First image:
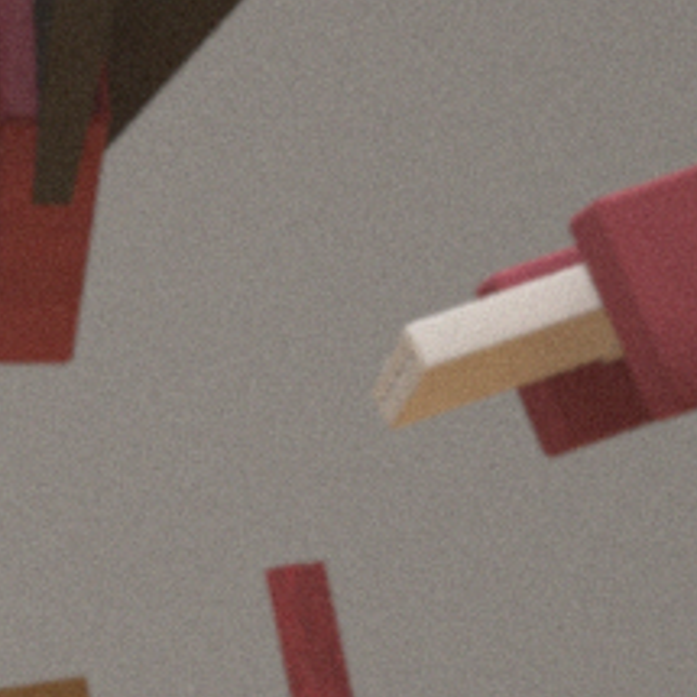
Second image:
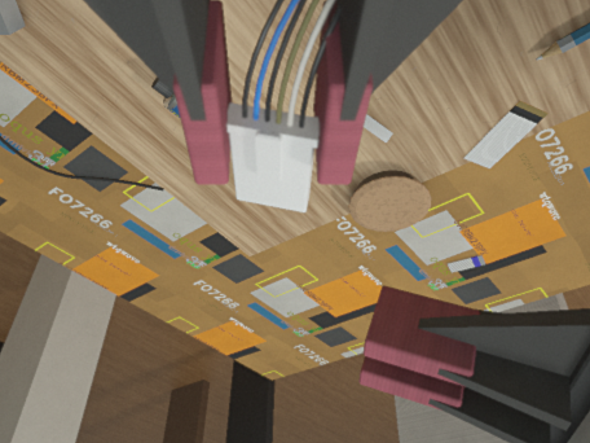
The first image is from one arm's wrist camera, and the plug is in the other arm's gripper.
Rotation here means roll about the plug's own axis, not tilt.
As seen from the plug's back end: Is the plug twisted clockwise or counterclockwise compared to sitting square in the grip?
Clockwise
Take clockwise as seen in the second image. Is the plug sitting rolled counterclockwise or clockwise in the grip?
Clockwise
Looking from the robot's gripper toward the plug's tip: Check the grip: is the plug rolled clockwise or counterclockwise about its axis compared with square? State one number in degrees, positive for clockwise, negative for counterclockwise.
+13
